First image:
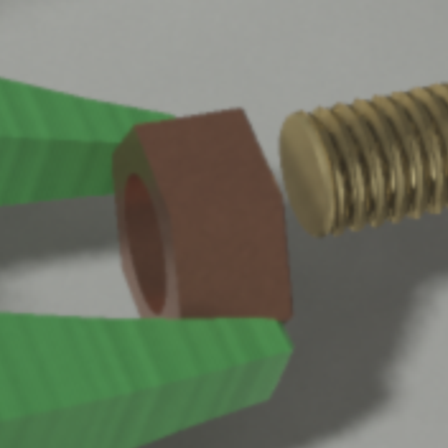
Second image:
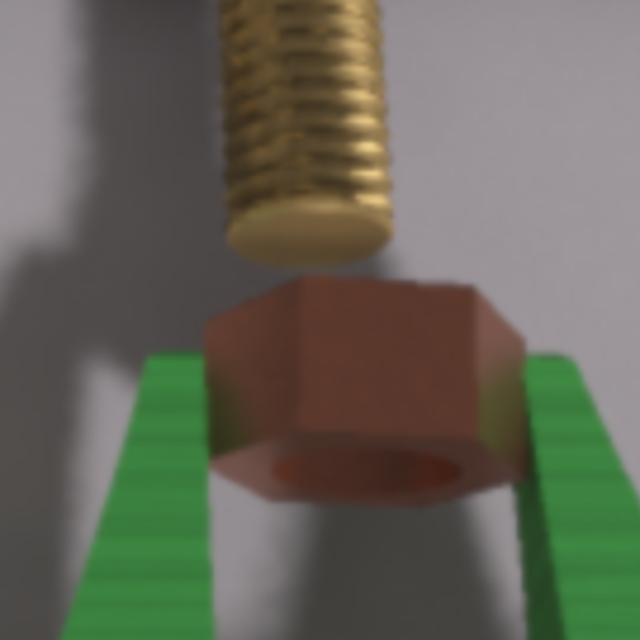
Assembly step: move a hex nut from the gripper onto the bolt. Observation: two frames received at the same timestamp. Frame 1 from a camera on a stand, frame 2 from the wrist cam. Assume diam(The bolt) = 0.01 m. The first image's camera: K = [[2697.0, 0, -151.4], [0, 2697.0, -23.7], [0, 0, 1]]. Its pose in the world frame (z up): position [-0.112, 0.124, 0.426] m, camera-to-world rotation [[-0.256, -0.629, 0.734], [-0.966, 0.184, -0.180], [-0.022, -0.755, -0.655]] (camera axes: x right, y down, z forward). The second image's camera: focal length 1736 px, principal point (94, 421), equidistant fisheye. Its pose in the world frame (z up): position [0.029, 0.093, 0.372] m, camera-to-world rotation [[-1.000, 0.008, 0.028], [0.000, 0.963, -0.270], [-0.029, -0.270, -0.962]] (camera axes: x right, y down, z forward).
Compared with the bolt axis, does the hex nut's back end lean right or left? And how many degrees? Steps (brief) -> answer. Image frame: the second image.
Leading end at (367, 326)
10 mm back along its center line: (365, 499)
If it were straight, that would be at (374, 499)
The difference has a component of 9.2 px left
At about 18.13 px/mm, that's 9.2 / 18.13 = 0.5 mm
Its back end leans asin(0.5 / 10) = 3° that way, so its leading end points right
Answer: left, 3°
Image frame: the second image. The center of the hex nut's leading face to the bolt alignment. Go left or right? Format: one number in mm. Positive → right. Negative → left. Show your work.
Leading end at (367, 326), bolt at (310, 240)
Gap along the axis ≈ 4.9 mm
Pushed straight on, it lands at (362, 245)
Its miss has a component of 51.5 px right
Scale that way ≈ 17.44 px/mm
Offset = 51.5 / 17.44 = 3.0 mm
Answer: -3.0
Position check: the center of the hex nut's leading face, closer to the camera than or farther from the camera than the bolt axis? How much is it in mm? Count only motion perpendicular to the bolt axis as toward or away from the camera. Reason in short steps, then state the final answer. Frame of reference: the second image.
The second image: leading end at (367, 326), bolt at (310, 240)
The first image: leading end at (254, 225), bolt at (301, 176)
Let g be the gap along the axis, d the offset away from the second image's camera, and s the offset to the right in the second image
s ≈ 3.0 mm
In the second image it looks 5.0 mm out along the axis: 0.93 g + 0.37 d - 0.01 s = 5.0
In the first image it looks 2.8 mm across the axis (down is positive): 0.75 d + 0.66 s = 2.8
Solving: g = 5.0 mm, d = 1.1 mm
Answer: farther, 1.1 mm
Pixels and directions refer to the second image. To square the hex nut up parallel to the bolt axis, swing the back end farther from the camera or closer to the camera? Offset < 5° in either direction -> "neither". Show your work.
If it were straight, the hex nut would be seen about 71° from end-on
It's seen about 71° from end-on
Its back end leans 71 - 71 = 0°
Answer: neither
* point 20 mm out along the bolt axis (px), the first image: (49, 229)
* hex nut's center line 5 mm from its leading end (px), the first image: (190, 236)
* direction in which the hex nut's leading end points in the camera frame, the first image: [0.98, -0.15, 0.14]
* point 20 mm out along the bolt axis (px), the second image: (323, 588)
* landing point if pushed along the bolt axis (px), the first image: (316, 211)
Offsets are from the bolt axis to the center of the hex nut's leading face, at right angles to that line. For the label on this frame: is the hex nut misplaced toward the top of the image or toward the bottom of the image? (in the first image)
Bottom
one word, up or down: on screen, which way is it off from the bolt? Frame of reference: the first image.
down
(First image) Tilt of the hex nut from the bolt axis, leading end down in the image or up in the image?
down
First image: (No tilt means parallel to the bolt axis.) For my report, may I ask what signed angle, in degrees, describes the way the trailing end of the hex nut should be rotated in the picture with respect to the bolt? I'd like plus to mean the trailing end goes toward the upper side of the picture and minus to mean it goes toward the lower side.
-2°
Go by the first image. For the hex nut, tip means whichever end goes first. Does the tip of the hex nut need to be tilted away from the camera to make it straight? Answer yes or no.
yes
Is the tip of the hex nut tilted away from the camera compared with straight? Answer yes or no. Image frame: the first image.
no
